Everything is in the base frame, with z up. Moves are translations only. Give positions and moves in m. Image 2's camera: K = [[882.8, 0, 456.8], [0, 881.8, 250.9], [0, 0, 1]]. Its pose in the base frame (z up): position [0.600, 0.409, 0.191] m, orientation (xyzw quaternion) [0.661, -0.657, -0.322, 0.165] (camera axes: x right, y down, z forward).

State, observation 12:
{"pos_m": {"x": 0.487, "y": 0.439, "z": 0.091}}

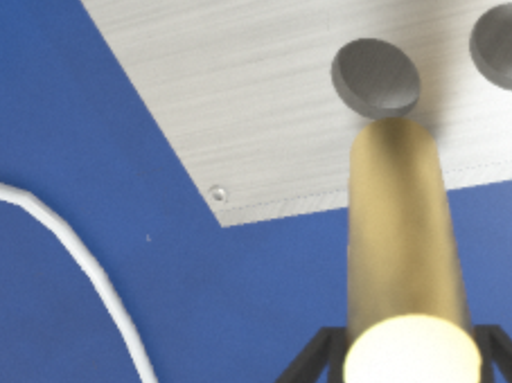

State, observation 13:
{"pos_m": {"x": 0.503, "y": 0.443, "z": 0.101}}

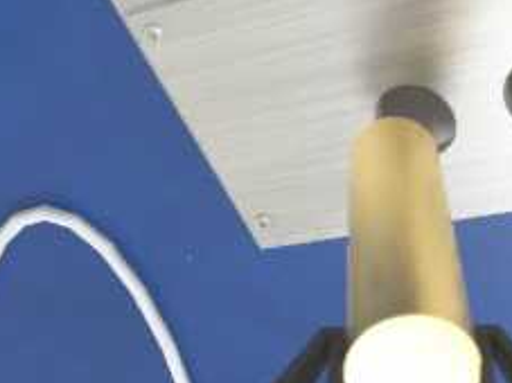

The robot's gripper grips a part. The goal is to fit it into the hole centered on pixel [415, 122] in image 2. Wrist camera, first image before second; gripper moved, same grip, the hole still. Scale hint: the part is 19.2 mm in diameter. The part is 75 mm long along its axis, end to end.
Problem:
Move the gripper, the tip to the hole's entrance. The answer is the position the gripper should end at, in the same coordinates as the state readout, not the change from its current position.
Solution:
{"x": 0.502, "y": 0.442, "z": 0.085}
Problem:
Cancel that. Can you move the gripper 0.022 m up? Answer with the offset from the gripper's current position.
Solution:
{"x": 0.000, "y": 0.000, "z": 0.022}
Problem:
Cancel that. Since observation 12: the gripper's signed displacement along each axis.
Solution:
{"x": 0.016, "y": 0.004, "z": 0.010}
